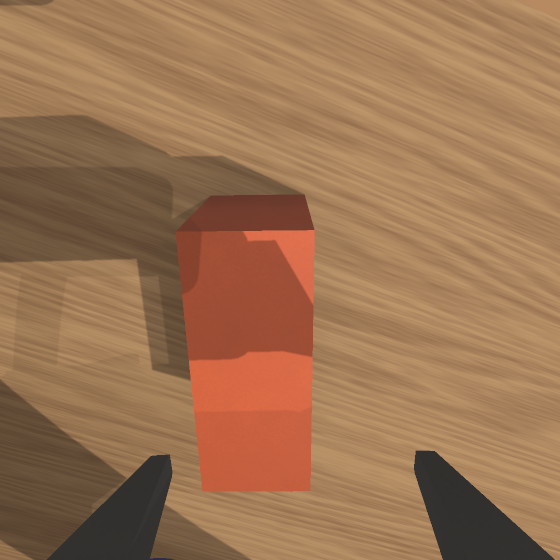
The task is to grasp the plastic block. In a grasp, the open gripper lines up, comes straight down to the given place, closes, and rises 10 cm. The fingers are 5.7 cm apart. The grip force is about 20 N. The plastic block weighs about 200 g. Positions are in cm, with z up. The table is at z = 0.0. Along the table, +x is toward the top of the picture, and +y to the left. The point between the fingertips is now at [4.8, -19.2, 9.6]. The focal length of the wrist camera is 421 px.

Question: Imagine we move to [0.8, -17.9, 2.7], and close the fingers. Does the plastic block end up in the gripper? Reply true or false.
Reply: true

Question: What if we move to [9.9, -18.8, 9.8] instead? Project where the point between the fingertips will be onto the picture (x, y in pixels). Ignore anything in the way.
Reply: [273, 255]

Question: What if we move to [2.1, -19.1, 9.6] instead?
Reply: [289, 544]

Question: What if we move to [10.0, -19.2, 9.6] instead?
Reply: [295, 248]

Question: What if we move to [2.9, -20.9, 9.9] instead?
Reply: [361, 529]

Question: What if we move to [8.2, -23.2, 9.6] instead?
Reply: [492, 331]
